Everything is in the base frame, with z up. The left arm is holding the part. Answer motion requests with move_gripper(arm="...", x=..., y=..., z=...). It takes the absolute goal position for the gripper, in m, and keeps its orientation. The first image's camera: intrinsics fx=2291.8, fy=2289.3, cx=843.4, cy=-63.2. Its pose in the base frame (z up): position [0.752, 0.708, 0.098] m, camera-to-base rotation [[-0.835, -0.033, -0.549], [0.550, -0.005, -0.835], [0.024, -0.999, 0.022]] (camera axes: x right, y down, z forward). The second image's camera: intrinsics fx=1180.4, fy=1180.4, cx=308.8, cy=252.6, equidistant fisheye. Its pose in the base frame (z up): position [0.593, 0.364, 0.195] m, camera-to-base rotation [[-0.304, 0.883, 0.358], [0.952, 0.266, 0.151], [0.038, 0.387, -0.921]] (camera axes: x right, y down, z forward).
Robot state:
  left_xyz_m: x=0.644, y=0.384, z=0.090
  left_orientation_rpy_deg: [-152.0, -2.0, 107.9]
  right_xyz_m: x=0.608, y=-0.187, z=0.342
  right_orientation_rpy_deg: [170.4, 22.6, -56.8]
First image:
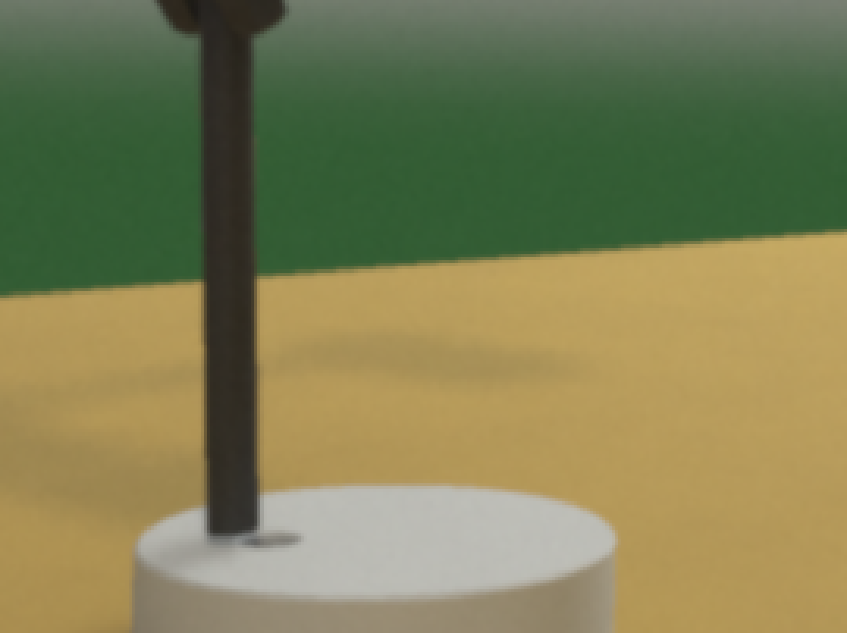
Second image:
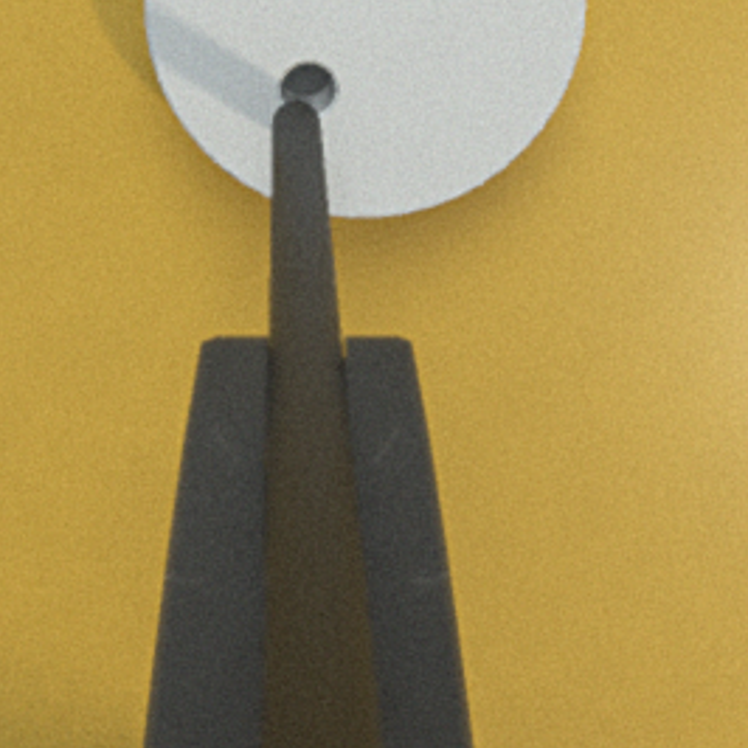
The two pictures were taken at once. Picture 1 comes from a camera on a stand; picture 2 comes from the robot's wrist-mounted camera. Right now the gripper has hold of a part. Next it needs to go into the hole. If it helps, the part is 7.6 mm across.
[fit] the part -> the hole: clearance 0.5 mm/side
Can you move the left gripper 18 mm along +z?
move_gripper(arm="left", x=0.644, y=0.384, z=0.108)
